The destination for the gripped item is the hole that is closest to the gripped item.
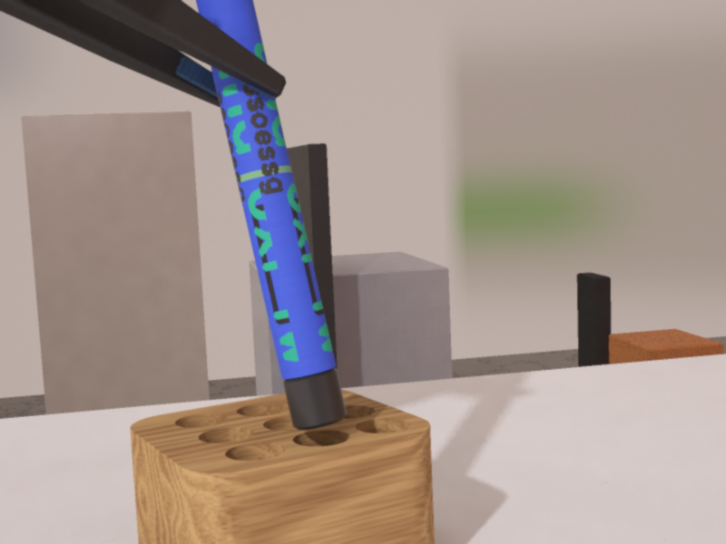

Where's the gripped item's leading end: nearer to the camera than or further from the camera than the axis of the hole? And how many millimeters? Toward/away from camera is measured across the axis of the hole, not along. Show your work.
Leading end at [320, 423], hole at [321, 438]
Gap along the axis ≈ 4.1 mm
Pushed straight in, it lands at [321, 438]
Its miss has a component of 0.2 px nearer to the camera
Scale that way ≈ 1.04 px/mm
Offset = 0.2 / 1.04 = 0.2 mm
So: 0.2 mm nearer
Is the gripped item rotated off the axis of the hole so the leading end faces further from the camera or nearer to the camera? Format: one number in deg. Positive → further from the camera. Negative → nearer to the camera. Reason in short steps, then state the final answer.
If it were straight, the gripped item would be seen about 75° from end-on
It's seen about 81° from end-on
Its top leans 81 - 75 = 6° further from the camera, so its leading end points nearer to the camera
So: -6
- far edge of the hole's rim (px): [321, 430]
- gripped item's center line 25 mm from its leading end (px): [300, 332]
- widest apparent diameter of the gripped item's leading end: 48 px
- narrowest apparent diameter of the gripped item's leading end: 7 px
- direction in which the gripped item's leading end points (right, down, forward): [0.22, 0.98, 0.02]
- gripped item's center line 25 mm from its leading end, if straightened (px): [316, 331]
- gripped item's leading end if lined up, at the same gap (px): [320, 423]
